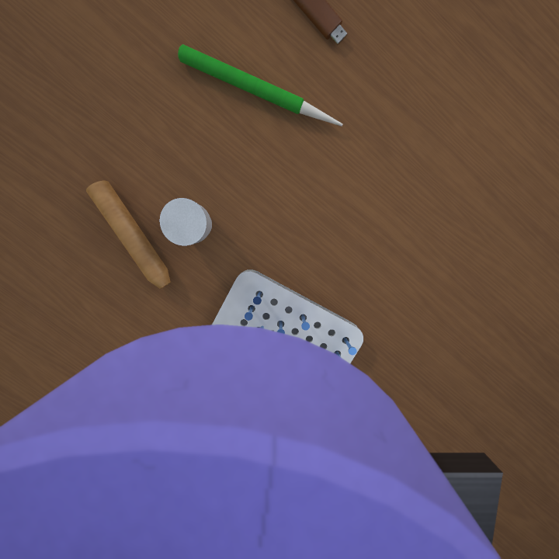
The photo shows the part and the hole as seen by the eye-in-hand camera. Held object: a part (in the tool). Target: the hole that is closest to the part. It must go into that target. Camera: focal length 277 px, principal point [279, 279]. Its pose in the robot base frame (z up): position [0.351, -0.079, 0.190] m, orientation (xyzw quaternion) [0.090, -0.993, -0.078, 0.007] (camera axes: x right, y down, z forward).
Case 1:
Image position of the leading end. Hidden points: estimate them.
[262, 325]
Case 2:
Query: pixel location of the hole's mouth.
[266, 316]
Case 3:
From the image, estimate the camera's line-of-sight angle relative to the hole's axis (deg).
16.8°
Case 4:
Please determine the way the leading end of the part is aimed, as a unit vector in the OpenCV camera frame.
[0.00, -0.15, 0.99]
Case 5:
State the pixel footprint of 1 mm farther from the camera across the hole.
1.4
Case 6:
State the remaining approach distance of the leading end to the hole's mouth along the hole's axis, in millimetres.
22.2 mm
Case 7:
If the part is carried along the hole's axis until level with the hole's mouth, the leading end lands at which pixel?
[264, 315]
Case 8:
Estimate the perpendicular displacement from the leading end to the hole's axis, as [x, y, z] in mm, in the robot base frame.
[-1.1, 0.6, 0.0]
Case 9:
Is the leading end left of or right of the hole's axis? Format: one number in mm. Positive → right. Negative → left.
-1.1
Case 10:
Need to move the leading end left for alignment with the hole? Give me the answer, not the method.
no
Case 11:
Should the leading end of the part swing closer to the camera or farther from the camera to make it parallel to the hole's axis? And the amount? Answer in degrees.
Can't tell exactly from this view: probably between 25.0° closer and 23.0° farther. I'd look again from closer, or from another side.
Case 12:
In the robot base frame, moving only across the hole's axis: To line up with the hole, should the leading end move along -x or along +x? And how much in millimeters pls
-x, 1.1 mm
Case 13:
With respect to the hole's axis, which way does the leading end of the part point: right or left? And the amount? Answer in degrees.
Hard to tell from this view: probably between 32.0° left and 15.0° right. I'd look again from closer, or from another side.
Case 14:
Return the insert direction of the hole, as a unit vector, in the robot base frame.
[0.00, 0.00, -1.00]
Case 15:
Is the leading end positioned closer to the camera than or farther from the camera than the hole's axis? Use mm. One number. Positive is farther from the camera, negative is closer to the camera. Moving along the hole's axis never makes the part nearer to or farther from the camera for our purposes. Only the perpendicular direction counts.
-0.6
